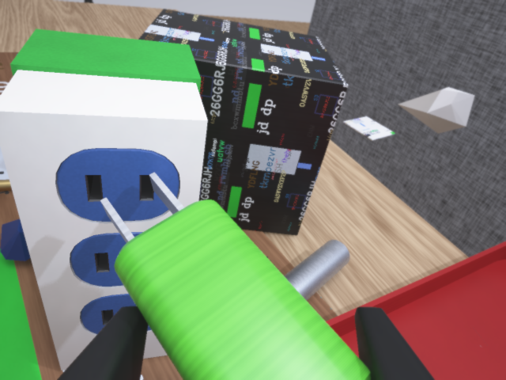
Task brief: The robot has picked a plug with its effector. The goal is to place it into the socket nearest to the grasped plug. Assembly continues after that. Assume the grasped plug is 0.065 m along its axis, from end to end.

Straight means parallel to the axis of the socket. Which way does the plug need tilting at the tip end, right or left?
Right

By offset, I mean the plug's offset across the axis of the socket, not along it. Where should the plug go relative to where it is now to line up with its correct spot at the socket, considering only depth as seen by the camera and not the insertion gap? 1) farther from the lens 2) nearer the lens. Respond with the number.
1

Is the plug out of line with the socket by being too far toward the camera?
Yes

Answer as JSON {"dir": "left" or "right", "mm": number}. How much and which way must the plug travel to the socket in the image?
{"dir": "left", "mm": 2.2}

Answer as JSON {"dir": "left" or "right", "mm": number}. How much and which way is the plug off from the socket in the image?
{"dir": "right", "mm": 2.2}

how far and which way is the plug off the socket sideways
2.2 mm right

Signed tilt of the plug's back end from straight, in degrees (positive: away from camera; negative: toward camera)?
+6°

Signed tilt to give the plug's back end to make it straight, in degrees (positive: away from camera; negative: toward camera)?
-6°

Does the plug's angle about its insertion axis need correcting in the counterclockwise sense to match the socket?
No.

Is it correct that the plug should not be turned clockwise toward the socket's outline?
No
